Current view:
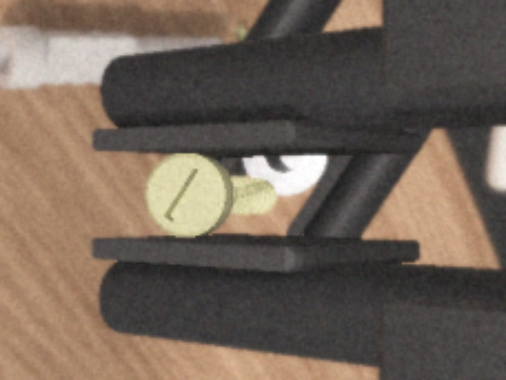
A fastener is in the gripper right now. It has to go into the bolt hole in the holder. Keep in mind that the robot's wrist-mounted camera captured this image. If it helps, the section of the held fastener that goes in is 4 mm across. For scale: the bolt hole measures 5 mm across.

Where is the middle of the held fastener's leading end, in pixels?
(260, 195)
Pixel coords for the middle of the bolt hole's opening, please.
(284, 152)
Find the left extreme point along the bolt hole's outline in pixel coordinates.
(263, 152)
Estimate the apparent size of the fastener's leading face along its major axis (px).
34 px
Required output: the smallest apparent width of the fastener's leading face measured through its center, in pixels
33 px
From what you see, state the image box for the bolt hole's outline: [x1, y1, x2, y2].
[263, 132, 304, 173]
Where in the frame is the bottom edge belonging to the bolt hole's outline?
(284, 173)
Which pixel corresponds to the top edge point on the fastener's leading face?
(260, 178)
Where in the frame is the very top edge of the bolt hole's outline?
(284, 131)
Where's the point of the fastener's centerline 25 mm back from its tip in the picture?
(184, 195)
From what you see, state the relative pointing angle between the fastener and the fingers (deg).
67.0°
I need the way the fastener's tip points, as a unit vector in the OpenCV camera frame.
[0.30, 0.00, 0.95]
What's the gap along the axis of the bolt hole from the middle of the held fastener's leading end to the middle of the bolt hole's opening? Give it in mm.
Unclear when looking along the axis: about 3 to 16 mm. A side view would help.
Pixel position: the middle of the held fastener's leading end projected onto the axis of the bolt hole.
(274, 153)
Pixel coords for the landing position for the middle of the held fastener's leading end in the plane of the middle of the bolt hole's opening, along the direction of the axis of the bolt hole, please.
(271, 191)
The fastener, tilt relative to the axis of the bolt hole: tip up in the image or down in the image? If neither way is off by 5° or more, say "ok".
ok
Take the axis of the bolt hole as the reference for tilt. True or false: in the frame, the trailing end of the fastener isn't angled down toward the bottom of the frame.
True
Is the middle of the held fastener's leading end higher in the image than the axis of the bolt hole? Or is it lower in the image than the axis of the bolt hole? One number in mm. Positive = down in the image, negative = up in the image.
4.7
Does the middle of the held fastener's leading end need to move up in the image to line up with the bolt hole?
yes
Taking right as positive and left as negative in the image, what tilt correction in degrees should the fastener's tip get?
-7.7°
